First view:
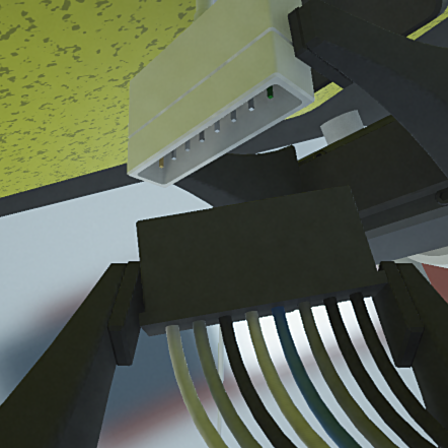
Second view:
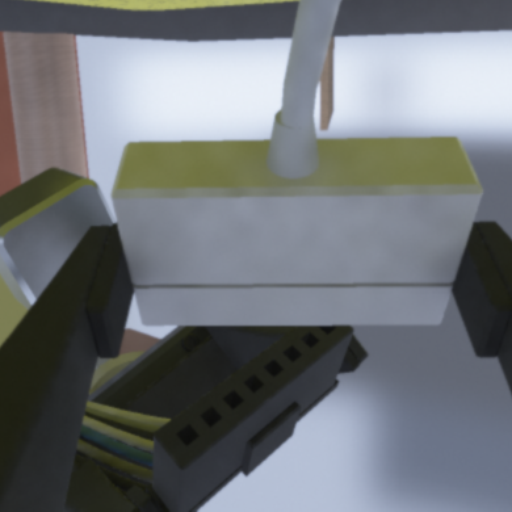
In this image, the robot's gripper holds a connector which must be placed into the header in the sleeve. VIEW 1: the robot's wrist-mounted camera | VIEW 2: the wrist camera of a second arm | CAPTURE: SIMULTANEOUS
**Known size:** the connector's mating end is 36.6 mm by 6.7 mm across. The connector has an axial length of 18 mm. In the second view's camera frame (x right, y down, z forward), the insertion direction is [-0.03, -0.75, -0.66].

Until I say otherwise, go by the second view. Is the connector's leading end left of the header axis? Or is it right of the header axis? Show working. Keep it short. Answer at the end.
Leading end at (264, 375), header at (288, 296)
Gap along the axis ≈ 13.8 mm
Pushed straight in, it lands at (263, 320)
Its miss has a component of 25.1 px left
Scale that way ≈ 7.27 px/mm
Offset = 25.1 / 7.27 = 3.5 mm
Answer: left
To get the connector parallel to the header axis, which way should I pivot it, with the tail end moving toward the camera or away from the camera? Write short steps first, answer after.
Leading end at (264, 375)
10 mm back along its center line: (255, 410)
If it were straight, that would be at (264, 409)
The difference has a component of 2.0 px toward the camera
At about 5.78 px/mm, that's 2.0 / 5.78 = 0.3 mm
Its tail end leans asin(0.3 / 10) = 2° that way, so its leading end points away from the camera
Answer: away
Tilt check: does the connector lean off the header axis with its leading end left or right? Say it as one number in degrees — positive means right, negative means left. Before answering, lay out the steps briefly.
Leading end at (264, 375)
10 mm back along its center line: (255, 410)
If it were straight, that would be at (264, 409)
The difference has a component of 8.6 px left
At about 6.17 px/mm, that's 8.6 / 6.17 = 1.4 mm
Its tail end leans asin(1.4 / 10) = 8° that way, so its leading end points right
Answer: 8
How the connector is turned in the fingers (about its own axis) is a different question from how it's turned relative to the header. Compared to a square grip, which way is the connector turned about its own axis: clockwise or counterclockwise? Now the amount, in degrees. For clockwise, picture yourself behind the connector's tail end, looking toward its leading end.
counterclockwise, 1°
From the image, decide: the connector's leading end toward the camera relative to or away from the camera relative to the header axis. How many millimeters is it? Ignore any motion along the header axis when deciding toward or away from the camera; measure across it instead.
toward, 4.0 mm
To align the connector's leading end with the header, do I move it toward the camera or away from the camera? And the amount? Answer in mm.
away, 4.0 mm
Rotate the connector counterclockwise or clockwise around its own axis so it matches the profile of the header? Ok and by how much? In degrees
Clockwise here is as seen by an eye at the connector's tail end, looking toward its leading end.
counterclockwise, 44°
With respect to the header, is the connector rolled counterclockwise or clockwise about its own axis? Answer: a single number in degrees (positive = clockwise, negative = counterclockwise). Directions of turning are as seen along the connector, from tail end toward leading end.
44
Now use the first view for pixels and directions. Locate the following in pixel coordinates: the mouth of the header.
(209, 143)
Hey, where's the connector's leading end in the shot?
(243, 211)
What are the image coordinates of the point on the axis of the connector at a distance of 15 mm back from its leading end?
(260, 292)
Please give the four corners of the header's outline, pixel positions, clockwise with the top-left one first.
(135, 174), (275, 82), (304, 102), (164, 185)
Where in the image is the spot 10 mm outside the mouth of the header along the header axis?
(211, 192)
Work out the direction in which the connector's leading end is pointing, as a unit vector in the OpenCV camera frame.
[-0.17, -0.90, 0.40]
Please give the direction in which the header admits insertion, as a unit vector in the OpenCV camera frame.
[-0.05, -0.94, 0.33]
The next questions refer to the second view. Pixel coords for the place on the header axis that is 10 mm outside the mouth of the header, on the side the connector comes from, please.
(287, 338)
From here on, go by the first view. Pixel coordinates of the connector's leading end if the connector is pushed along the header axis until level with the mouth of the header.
(238, 142)
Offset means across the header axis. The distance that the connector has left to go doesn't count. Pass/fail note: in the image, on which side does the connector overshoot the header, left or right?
Right
